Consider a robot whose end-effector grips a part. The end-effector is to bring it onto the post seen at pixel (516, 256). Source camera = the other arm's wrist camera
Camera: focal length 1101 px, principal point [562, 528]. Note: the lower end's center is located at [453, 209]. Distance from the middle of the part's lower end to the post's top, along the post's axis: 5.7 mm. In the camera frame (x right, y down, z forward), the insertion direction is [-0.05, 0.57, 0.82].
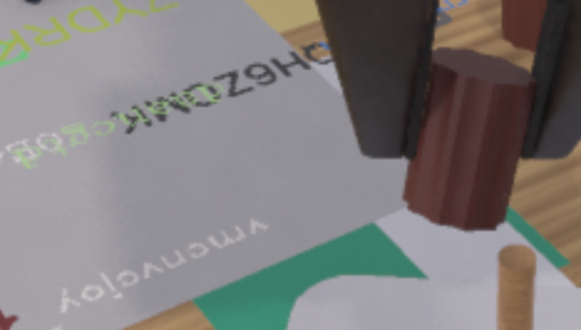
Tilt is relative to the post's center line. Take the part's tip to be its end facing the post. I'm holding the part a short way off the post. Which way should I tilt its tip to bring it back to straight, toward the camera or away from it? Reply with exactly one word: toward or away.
away

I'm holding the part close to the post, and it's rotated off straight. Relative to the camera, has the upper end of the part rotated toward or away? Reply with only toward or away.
away

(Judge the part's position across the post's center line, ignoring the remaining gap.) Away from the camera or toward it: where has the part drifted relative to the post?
Away from it

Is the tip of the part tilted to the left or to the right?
The tip is tilted to the left.

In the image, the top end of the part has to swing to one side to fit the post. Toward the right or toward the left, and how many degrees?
Toward the left, 12°

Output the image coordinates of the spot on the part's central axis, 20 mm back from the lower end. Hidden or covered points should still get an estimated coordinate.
[480, 78]

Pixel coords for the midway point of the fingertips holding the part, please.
[465, 152]

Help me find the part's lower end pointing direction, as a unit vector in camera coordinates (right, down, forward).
[-0.25, 0.79, 0.57]

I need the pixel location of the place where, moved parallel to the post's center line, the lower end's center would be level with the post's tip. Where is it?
[454, 238]

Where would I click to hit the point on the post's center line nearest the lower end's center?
[517, 228]

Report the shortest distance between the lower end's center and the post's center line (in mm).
10.6 mm
